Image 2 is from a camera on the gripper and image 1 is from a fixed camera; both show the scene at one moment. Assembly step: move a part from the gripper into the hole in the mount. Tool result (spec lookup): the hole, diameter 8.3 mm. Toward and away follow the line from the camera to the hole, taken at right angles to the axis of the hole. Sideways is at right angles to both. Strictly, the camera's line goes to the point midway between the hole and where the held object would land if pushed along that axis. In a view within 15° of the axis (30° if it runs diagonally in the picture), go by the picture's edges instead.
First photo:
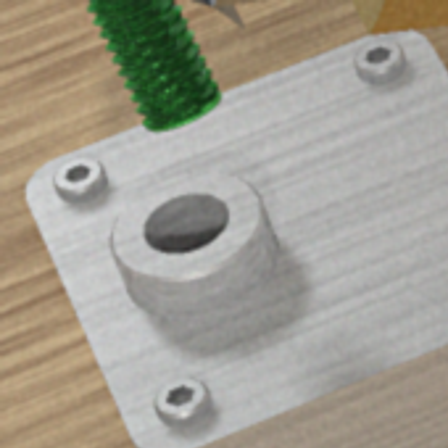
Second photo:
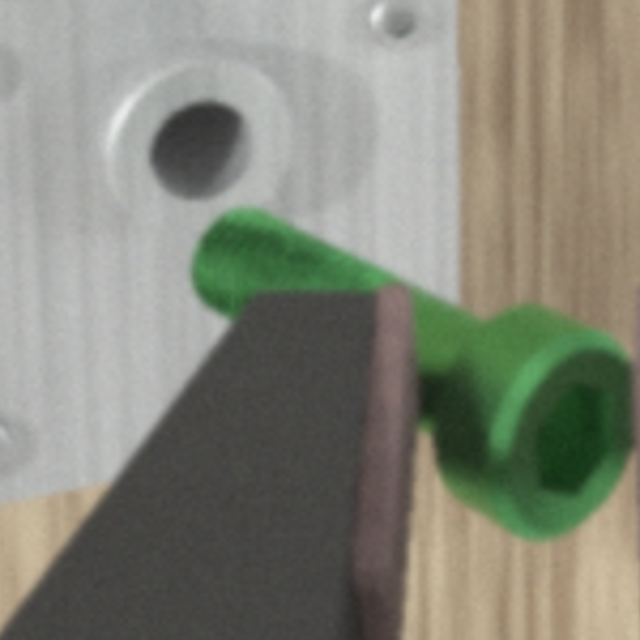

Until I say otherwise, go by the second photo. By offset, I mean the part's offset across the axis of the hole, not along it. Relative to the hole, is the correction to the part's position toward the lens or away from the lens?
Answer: Toward the lens
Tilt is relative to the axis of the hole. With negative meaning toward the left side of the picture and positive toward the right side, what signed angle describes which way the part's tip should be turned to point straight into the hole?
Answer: +21.8°
